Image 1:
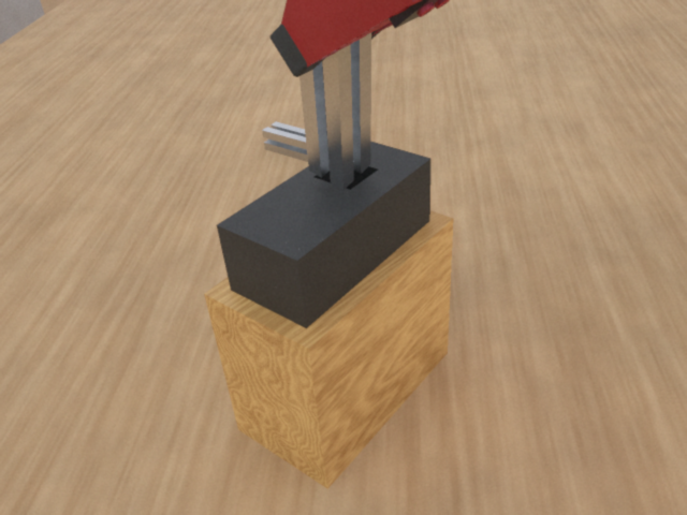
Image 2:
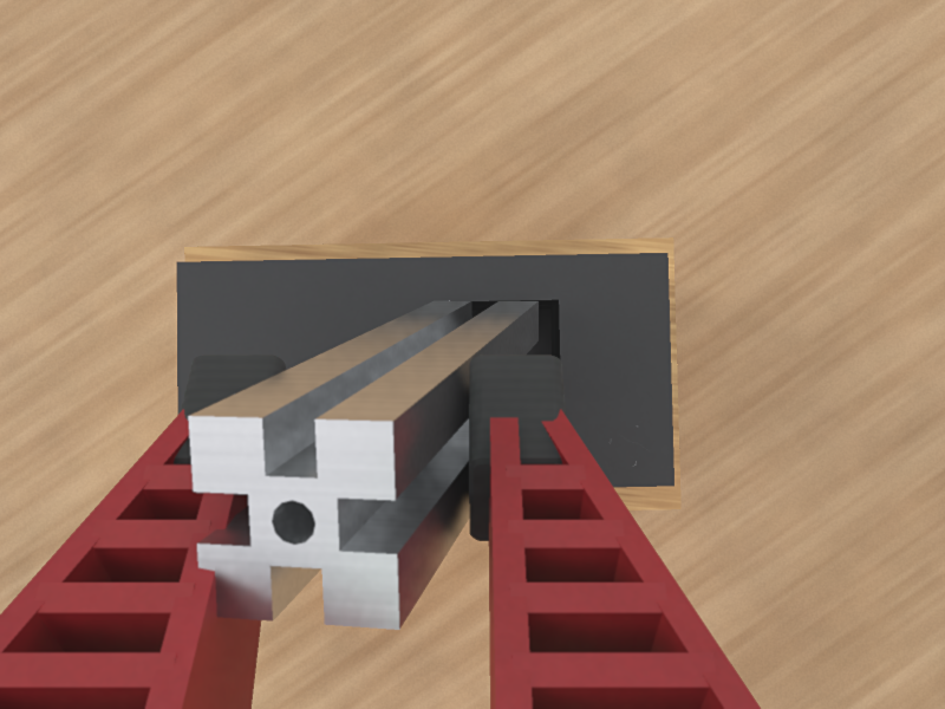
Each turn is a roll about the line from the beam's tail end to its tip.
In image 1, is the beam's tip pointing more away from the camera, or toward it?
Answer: away
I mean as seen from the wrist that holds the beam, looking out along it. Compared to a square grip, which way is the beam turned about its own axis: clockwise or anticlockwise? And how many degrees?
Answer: anticlockwise, 1.2 degrees
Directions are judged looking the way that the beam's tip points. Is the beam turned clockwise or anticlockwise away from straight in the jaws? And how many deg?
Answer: anticlockwise, 1.2 degrees
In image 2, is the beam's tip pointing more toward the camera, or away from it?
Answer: away
